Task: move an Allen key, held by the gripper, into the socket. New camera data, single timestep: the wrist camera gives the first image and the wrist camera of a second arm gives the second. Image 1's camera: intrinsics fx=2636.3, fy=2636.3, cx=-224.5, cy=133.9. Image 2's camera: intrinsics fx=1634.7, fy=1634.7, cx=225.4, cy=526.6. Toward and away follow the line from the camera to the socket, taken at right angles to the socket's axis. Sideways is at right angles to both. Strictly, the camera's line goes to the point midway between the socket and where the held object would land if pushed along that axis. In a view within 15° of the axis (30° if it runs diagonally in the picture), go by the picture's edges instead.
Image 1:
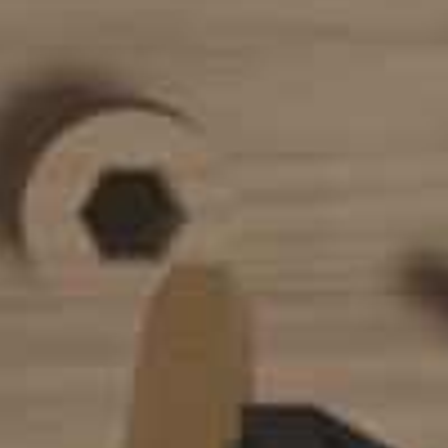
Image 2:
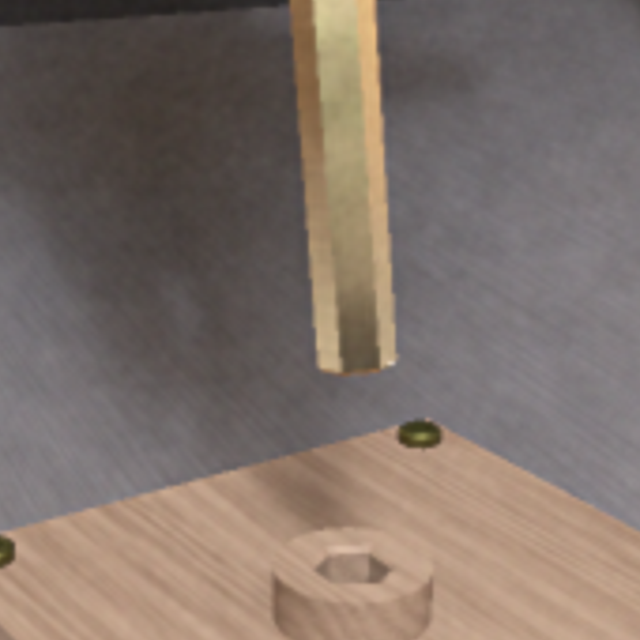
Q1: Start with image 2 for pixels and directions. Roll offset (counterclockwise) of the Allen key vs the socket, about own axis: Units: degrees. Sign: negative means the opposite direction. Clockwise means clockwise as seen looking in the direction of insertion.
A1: 0

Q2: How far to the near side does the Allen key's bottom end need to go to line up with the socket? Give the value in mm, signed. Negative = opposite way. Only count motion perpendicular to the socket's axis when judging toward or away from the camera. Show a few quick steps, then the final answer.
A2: Image 2: tip at (357, 368), socket at (352, 564)
Image 1: tip at (201, 307), socket at (129, 214)
Let g be the gap along the axis, d the offset away from image 2's camera, and s the offset to the right in image 2
s ≈ 0.0 mm
In image 2 it looks 19.9 mm out along the axis: 0.88 g + 0.47 d = 19.9
In image 1 it looks 8.5 mm out along the axis: 0.26 g - 0.89 d - 0.37 s = 8.5
Solving: g = 24.0 mm, d = -2.5 mm
=> -2.5

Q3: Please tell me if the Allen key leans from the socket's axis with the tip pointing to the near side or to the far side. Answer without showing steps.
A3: near side

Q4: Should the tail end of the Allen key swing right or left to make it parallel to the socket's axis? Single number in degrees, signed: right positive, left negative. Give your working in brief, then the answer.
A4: Tip at (357, 368)
30 mm back along its center line: (336, 63)
If it were straight, that would be at (365, 67)
The difference has a component of 29.9 px left
At about 10.58 px/mm, that's 29.9 / 10.58 = 2.8 mm
Its tail end leans asin(2.8 / 30) = 5° that way, so its tip points right
=> +5

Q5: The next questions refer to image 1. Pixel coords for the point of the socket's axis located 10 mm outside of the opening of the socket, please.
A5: (146, 242)

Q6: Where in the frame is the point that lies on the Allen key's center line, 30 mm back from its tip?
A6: (191, 421)

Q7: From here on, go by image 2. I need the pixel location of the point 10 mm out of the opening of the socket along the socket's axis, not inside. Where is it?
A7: (354, 481)

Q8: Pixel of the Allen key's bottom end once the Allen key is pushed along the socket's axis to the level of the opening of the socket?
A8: (352, 575)

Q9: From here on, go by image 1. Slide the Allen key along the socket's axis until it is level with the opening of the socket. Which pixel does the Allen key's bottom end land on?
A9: (155, 233)

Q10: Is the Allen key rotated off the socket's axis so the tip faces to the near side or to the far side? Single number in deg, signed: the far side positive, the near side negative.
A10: +6
